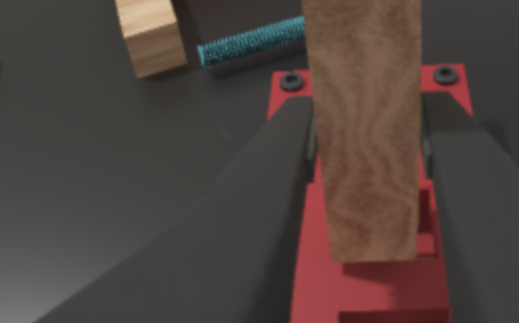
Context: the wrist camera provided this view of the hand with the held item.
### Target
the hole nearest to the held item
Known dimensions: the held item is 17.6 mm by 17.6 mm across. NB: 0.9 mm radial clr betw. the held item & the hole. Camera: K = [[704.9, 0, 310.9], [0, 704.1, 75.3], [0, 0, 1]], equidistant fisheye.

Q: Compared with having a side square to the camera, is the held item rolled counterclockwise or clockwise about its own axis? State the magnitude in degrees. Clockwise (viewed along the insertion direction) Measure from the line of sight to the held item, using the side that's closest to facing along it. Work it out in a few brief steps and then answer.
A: Across its tip, its midline runs from (332, 229) to (414, 227)
Square to the camera, that would run from (332, 230) to (414, 226)
So it's rolled about 1° clockwise
So: 1° clockwise
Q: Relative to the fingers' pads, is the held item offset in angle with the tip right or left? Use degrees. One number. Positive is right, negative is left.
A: 0
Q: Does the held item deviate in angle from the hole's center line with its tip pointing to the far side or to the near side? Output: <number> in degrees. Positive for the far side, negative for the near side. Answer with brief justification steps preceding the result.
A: If it were straight, the held item would be seen about 36° from end-on
It's seen about 39° from end-on
Its upper end leans 39 - 36 = 3° to the far side, so its tip points to the near side
So: -3
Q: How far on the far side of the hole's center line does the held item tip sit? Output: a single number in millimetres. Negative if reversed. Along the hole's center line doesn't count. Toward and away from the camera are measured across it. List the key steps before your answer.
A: Tip at (373, 228), hole at (390, 222)
Gap along the axis ≈ 3.3 mm
Pushed straight in, it lands at (373, 237)
Its miss has a component of 14.4 px to the near side
Scale that way ≈ 3.63 px/mm
Offset = 14.4 / 3.63 = 4.0 mm
So: -4.0
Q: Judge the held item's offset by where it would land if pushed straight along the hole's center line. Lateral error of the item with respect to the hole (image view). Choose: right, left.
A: Left
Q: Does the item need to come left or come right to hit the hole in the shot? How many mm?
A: Right, 3.7 mm
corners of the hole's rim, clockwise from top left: (347, 190), (430, 187), (436, 256), (346, 259)
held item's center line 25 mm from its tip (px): (369, 145)
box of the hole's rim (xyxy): [346, 187, 436, 259]
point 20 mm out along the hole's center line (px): (389, 163)
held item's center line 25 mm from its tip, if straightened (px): (370, 150)
